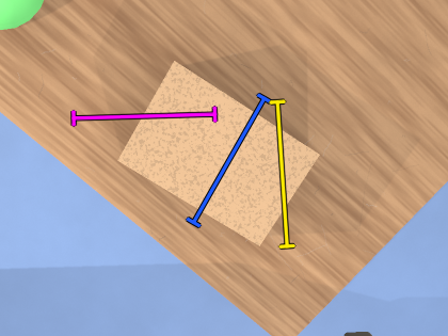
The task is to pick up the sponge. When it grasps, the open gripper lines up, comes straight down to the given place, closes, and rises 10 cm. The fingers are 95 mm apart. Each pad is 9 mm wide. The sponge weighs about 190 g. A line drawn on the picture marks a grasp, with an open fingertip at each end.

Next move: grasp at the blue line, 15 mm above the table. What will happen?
It's held firmly, and lifts cleanly.
